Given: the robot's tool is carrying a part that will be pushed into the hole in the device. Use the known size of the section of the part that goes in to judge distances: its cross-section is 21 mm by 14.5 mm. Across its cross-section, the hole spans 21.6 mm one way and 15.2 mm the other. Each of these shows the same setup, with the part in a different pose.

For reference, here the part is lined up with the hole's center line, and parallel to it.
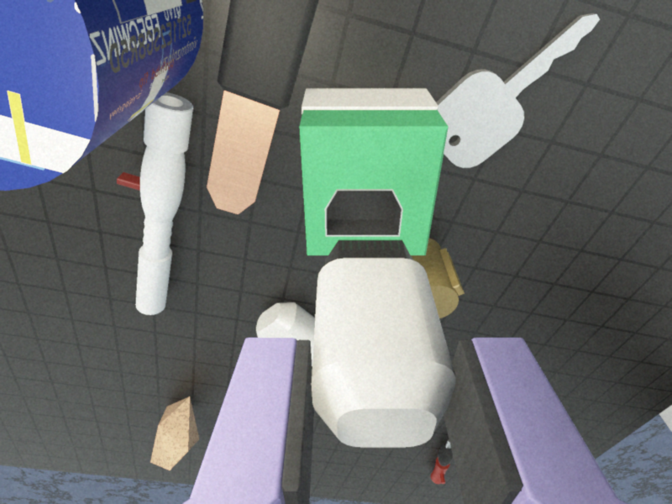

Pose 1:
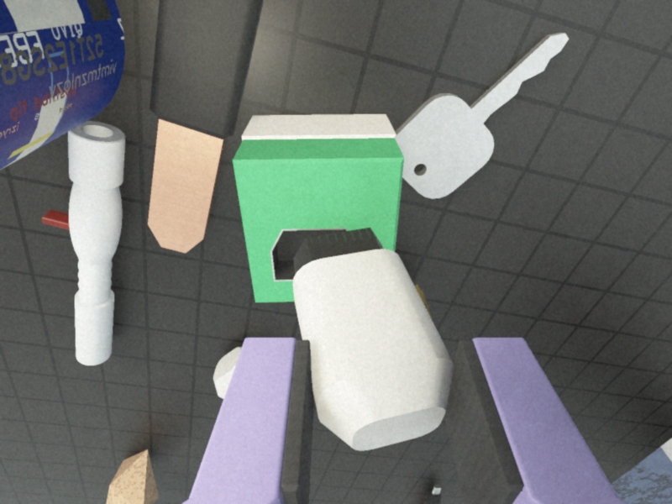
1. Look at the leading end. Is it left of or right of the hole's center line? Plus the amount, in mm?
right, 5.5 mm

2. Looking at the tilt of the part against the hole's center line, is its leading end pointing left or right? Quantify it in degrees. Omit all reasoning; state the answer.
left, 11.7 degrees

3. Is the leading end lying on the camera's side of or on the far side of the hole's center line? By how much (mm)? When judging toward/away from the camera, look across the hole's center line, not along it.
camera's side, 4.2 mm

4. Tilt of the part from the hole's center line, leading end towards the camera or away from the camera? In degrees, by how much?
towards, 9.5 degrees

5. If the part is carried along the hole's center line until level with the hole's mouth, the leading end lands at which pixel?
[337, 241]

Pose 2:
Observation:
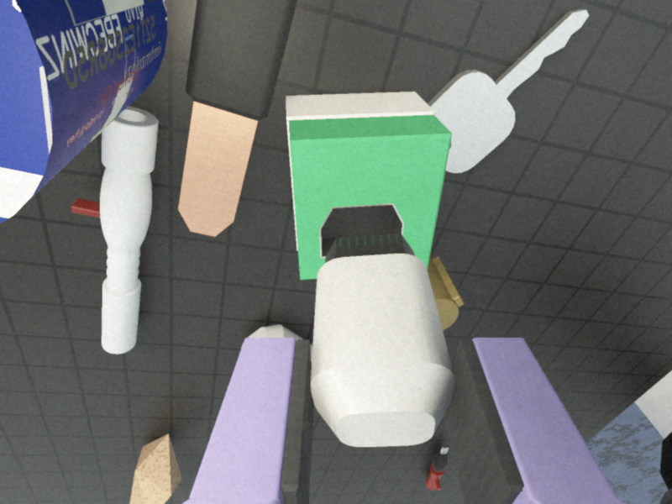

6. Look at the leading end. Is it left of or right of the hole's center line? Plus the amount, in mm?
left, 0.1 mm

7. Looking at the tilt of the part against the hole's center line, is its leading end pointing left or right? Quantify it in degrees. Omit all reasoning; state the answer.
right, 7.4 degrees

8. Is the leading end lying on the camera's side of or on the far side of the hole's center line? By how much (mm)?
0.0 mm

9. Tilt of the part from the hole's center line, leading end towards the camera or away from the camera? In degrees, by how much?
towards, 1.1 degrees

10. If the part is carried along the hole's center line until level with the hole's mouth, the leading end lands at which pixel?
[361, 231]

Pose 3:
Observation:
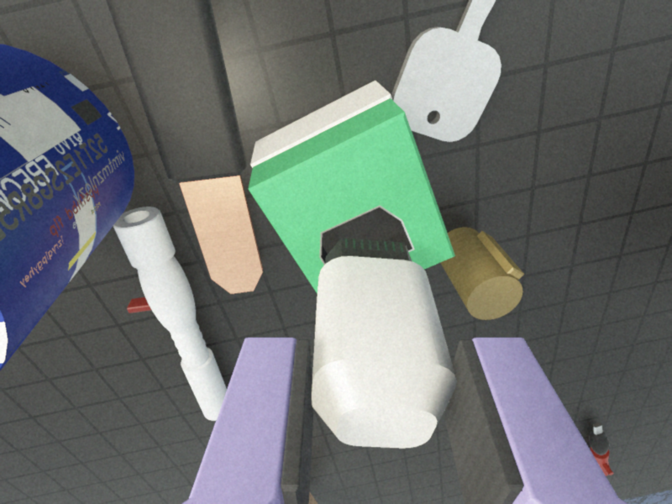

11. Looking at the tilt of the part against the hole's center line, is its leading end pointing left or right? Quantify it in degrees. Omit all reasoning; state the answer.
right, 7.1 degrees

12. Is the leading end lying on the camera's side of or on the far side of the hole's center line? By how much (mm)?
far side, 2.8 mm

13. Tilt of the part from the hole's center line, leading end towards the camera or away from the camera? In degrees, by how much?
towards, 2.4 degrees

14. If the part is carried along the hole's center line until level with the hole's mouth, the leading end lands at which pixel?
[365, 252]

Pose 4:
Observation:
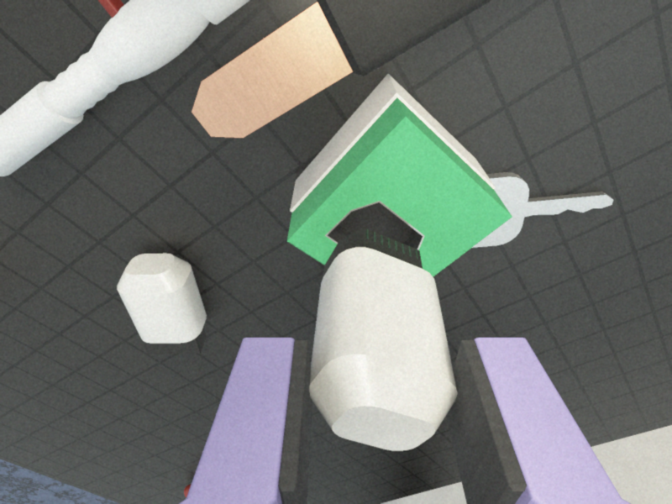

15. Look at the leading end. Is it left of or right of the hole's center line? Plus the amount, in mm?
left, 1.4 mm

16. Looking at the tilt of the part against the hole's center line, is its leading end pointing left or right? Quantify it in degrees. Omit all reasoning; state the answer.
right, 3.5 degrees

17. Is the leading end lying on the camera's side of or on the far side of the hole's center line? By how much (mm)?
far side, 1.4 mm

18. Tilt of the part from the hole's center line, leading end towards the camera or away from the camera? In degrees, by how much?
towards, 1.8 degrees

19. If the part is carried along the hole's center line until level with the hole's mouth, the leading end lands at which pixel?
[374, 244]

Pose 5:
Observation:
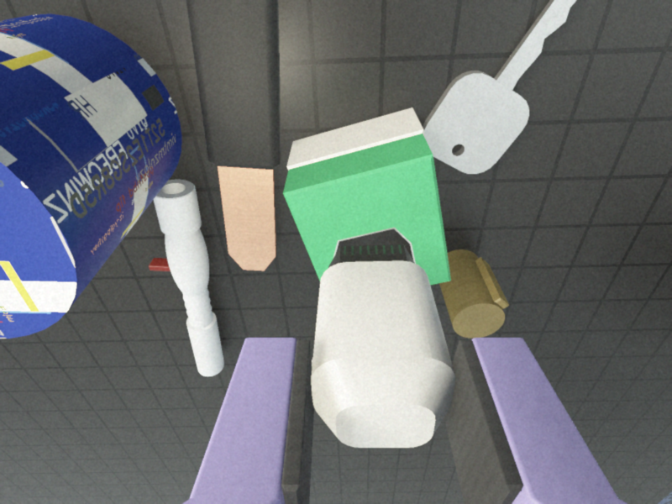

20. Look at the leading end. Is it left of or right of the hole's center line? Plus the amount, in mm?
left, 0.6 mm

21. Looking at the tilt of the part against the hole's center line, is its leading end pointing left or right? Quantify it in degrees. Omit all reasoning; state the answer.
right, 0.9 degrees

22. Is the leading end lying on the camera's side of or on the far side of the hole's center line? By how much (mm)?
camera's side, 5.9 mm

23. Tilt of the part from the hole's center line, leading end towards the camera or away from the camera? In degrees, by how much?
away, 3.2 degrees

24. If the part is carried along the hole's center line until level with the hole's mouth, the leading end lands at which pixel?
[368, 239]

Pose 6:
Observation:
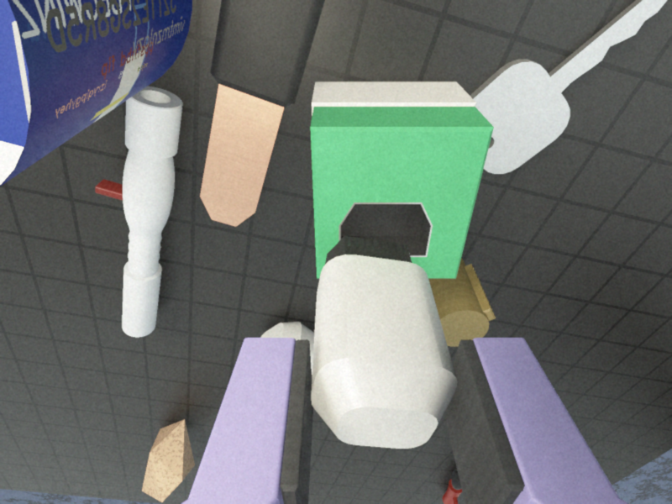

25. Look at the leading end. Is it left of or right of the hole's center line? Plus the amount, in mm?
left, 4.9 mm

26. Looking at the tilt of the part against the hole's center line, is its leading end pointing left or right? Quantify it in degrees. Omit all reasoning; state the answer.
0.0 degrees

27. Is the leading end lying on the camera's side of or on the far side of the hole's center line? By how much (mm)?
far side, 5.4 mm

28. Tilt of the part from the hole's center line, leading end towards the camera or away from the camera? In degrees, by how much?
0.0 degrees

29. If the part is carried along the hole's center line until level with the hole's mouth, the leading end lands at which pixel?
[367, 251]

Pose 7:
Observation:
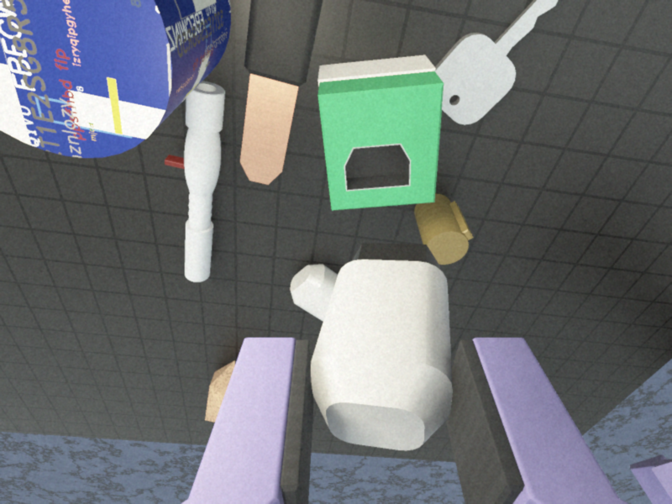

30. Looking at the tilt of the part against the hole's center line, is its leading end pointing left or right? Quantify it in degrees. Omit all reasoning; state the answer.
right, 10.5 degrees

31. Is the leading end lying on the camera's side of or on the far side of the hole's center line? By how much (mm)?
far side, 2.1 mm

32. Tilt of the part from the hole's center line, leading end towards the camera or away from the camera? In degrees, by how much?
away, 5.4 degrees

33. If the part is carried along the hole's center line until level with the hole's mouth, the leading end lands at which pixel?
[377, 173]
